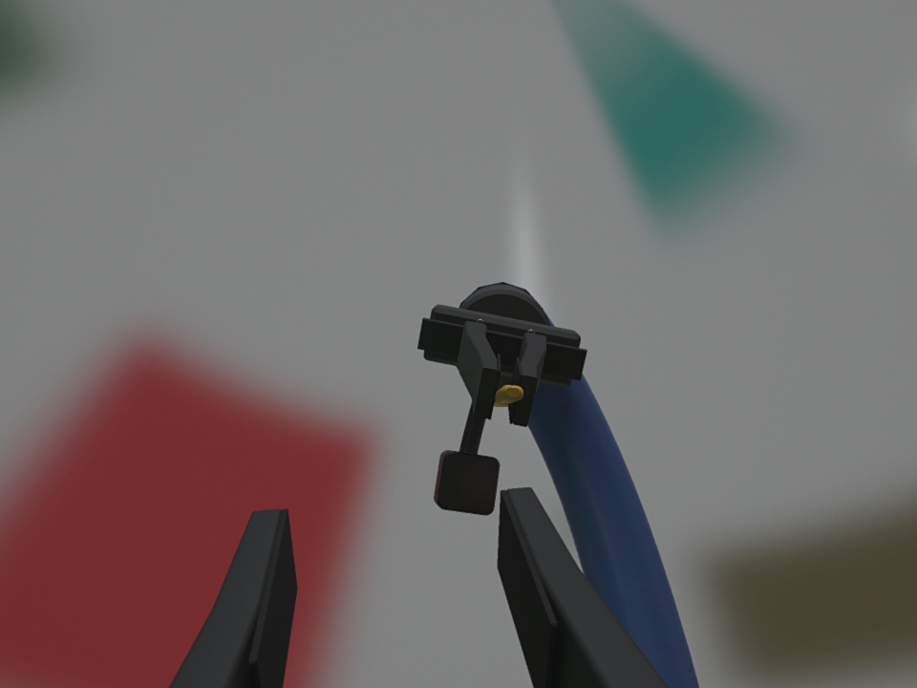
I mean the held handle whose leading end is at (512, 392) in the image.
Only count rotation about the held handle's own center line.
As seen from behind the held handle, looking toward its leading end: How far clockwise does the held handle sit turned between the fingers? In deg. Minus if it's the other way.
6
